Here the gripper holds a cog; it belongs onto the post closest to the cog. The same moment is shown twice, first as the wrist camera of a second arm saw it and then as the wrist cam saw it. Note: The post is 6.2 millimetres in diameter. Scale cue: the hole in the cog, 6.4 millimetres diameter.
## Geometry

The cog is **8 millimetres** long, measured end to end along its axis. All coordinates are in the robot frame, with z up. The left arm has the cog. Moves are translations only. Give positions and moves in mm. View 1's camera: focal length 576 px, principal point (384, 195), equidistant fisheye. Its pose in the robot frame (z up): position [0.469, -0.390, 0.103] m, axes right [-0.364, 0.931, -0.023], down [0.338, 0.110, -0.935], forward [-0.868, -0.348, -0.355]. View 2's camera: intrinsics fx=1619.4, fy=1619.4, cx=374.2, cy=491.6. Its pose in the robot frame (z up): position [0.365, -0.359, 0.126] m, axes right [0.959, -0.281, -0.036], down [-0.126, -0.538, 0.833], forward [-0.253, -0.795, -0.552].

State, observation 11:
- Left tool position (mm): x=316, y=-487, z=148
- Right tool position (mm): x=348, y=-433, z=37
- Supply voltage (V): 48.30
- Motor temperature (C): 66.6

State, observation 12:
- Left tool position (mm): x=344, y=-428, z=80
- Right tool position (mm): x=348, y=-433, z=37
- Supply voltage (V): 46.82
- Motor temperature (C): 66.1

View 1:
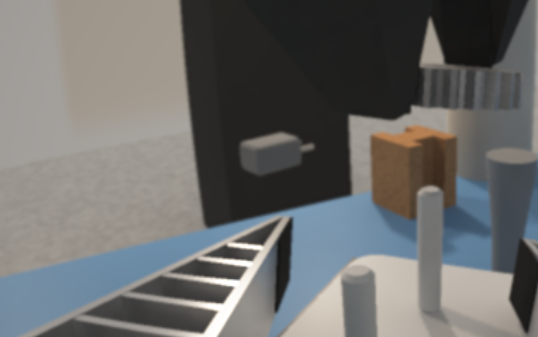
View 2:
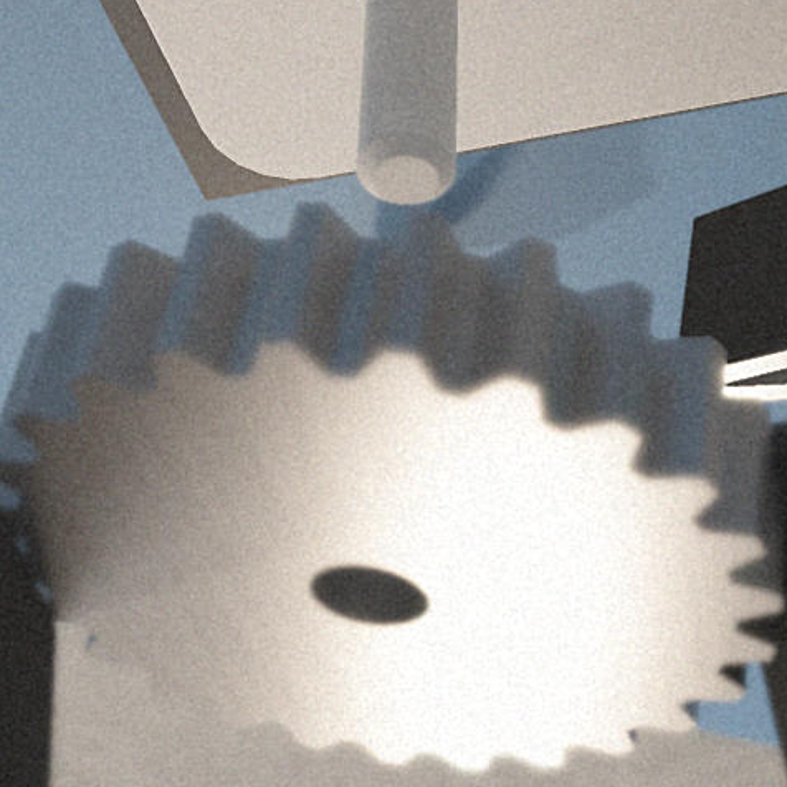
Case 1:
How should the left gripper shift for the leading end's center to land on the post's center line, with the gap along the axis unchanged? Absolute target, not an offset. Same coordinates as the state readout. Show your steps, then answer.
Now at x=344, y=-428, z=80
Move by x=0, y=-1, z=0
x: 344 + 0 = 344
y: -428 - 1 = -429
z: 80 + 0 = 80
Answer: x=344, y=-429, z=80

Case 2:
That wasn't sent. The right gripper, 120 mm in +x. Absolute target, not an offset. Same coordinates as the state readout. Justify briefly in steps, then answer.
Now at x=348, y=-433, z=37
Move by x=120, y=0, z=0
x: 348 + 120 = 468
y: -433 + 0 = -433
z: 37 + 0 = 37
Answer: x=468, y=-433, z=37

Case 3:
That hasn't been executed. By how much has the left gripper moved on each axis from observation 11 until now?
x=28, y=59, z=-68
